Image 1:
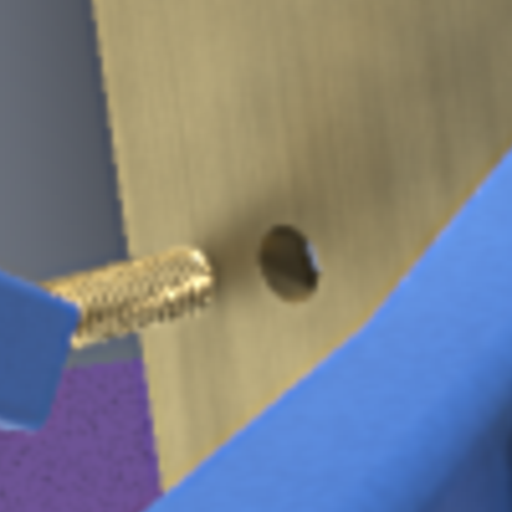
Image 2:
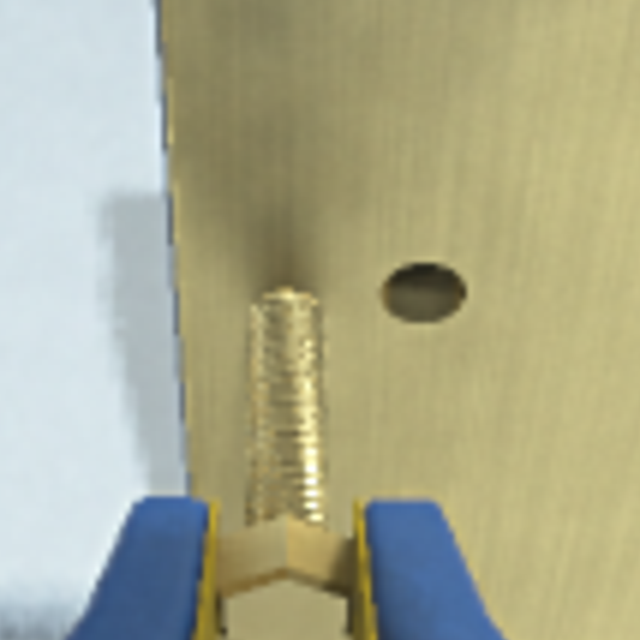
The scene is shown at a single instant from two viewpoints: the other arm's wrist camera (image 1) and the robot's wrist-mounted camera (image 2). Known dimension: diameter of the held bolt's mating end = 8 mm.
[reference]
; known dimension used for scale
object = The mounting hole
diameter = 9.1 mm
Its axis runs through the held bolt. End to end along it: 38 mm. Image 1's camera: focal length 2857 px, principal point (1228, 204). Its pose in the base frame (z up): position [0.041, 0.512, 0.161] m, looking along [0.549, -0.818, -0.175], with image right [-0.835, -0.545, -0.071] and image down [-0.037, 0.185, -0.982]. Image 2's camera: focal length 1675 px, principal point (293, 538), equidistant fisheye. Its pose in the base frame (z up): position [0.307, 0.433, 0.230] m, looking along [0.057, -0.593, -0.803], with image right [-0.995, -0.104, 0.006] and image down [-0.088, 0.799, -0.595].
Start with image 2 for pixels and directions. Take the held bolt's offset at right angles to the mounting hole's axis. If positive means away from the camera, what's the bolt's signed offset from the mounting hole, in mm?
+1.0 mm

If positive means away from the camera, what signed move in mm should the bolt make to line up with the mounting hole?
-1.0 mm

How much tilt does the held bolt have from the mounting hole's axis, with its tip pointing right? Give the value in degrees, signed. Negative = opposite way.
0

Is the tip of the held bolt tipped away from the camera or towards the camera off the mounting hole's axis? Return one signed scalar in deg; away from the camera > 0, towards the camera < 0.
0

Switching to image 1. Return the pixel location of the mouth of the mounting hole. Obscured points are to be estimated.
(288, 264)

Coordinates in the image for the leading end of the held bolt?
(189, 279)

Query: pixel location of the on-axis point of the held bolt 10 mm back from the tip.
(120, 298)

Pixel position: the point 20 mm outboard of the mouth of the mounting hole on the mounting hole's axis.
(149, 303)

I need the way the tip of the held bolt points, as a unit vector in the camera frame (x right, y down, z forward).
[0.46, -0.19, 0.87]

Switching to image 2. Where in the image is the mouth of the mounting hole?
(423, 294)

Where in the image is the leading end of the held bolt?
(287, 315)

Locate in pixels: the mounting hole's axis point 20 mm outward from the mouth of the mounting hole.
(433, 440)

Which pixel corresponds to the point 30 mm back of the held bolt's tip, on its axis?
(285, 547)

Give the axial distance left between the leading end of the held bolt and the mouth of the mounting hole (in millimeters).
1.5 mm

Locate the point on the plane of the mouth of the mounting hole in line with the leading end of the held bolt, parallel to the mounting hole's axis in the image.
(287, 305)

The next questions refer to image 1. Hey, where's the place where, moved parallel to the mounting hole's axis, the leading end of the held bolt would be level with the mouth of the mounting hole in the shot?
(200, 276)
